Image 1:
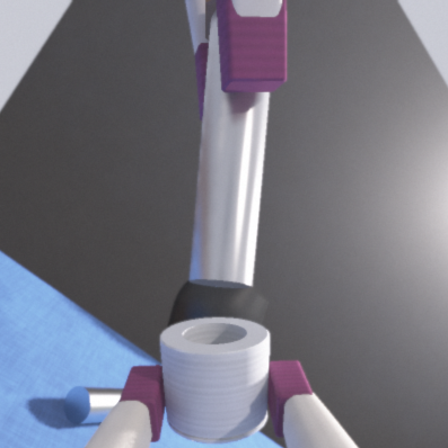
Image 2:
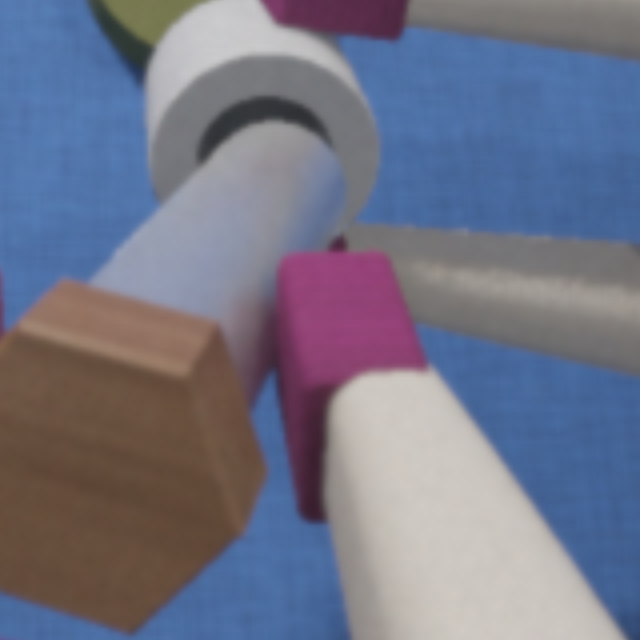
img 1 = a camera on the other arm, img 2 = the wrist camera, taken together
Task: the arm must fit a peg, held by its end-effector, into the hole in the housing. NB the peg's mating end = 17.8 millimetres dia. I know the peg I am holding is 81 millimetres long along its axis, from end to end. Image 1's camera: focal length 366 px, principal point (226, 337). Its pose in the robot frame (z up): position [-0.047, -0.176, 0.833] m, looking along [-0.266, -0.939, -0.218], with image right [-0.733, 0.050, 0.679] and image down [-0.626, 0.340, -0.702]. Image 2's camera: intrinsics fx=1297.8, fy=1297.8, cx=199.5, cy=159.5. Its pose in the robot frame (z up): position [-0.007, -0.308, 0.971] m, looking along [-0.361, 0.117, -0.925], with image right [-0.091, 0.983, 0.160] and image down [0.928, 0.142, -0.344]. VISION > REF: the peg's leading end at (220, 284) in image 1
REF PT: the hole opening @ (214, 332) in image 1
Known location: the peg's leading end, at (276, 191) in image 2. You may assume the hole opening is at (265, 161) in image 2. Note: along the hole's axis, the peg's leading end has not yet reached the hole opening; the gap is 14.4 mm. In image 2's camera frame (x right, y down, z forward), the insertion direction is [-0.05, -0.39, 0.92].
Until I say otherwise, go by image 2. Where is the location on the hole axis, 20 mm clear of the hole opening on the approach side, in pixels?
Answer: (281, 225)
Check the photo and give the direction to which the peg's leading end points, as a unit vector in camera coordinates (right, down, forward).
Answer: [0.22, -0.22, 0.95]
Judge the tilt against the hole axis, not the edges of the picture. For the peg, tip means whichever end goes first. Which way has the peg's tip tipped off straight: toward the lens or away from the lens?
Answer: Away from the lens, by 14°.
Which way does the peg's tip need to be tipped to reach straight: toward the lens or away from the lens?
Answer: Toward the lens, by 14°.
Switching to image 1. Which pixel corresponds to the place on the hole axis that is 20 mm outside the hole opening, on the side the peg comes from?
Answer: (212, 264)
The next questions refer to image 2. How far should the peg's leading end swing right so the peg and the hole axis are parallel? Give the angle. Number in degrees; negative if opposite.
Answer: -13
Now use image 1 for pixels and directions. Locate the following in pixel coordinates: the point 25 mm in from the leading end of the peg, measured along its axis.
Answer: (228, 194)
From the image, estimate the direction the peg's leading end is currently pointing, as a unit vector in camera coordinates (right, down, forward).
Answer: [-0.09, 1.00, 0.04]
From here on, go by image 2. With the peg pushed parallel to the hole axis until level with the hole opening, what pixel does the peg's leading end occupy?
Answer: (264, 147)
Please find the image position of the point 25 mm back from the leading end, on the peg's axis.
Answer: (237, 247)
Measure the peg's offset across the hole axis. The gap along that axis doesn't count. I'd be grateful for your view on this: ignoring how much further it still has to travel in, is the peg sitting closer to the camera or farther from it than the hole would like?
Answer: closer
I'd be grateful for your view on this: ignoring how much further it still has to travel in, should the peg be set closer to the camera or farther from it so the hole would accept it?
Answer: farther
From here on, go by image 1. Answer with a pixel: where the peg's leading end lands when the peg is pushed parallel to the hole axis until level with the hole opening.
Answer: (221, 332)
